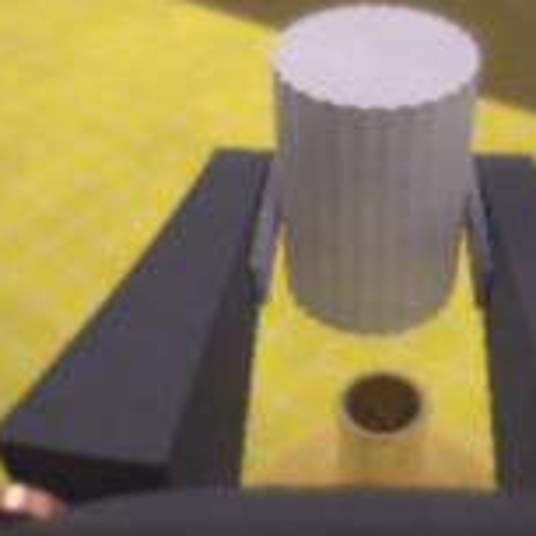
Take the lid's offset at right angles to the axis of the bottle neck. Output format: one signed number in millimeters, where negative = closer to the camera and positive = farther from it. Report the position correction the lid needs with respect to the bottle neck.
2
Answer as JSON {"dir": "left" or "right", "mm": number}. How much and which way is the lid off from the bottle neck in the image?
{"dir": "left", "mm": 2}
